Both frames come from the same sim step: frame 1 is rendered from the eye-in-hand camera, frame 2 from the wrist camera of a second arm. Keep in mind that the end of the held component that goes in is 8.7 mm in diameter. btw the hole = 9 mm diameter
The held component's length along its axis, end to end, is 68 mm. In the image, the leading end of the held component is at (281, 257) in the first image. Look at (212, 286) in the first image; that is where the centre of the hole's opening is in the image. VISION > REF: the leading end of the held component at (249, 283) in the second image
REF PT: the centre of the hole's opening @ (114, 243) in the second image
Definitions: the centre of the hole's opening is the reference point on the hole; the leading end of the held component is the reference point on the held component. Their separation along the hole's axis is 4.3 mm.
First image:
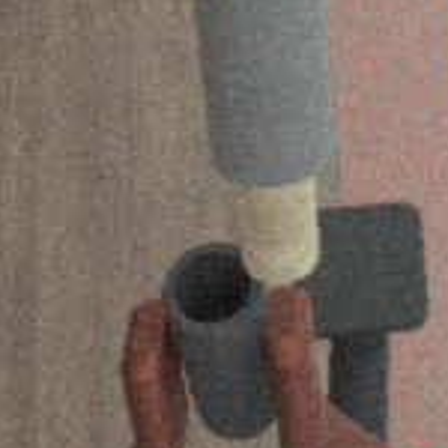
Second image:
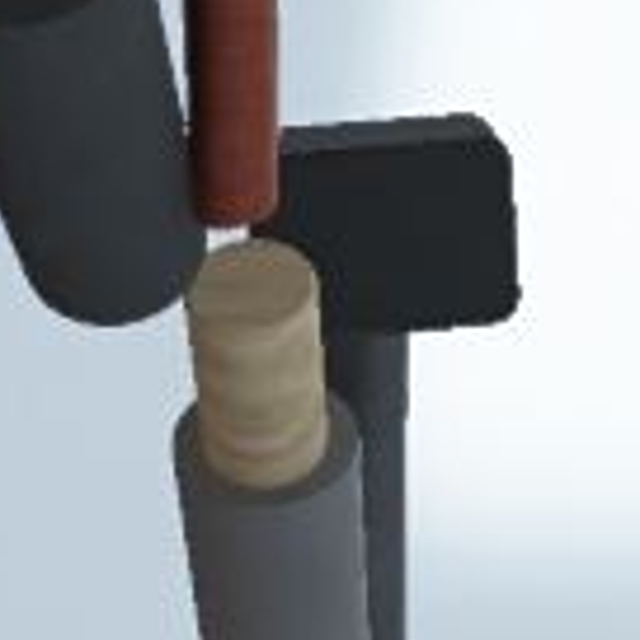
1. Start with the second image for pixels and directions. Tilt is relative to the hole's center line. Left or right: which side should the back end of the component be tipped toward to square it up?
Right
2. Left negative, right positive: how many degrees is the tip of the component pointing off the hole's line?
5°
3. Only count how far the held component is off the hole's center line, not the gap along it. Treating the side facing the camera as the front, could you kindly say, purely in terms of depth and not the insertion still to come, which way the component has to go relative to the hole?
Toward the back
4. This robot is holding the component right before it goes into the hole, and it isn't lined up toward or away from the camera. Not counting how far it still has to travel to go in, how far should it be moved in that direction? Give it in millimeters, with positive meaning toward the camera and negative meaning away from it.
-3.0 mm
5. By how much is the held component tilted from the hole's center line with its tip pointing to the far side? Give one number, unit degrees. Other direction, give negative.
19
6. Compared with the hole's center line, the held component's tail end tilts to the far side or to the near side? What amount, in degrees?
19° to the near side
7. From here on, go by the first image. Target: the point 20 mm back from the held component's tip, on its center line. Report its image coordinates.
(269, 121)
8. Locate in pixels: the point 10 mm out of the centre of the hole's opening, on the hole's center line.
(203, 248)
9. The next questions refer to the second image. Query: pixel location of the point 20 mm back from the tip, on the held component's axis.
(268, 476)
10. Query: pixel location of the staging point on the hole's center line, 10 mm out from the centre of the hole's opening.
(134, 306)
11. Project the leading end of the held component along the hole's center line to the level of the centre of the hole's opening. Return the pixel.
(244, 256)
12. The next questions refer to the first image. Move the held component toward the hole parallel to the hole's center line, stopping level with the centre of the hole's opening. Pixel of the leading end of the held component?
(283, 273)
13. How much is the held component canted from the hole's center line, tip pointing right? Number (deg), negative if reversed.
-4
